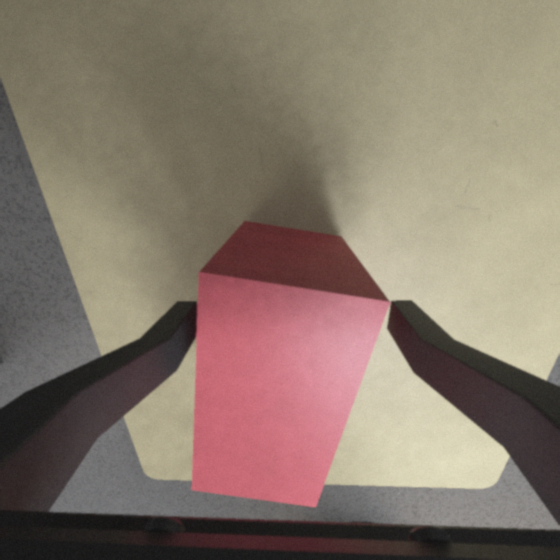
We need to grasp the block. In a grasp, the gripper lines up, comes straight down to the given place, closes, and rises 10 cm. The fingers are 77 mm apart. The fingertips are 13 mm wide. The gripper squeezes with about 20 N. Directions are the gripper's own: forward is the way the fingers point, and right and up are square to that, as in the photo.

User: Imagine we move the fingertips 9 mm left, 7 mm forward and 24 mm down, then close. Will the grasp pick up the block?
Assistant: Yes

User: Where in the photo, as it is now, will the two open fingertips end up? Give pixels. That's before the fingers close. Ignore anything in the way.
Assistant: (193, 351) and (356, 352)
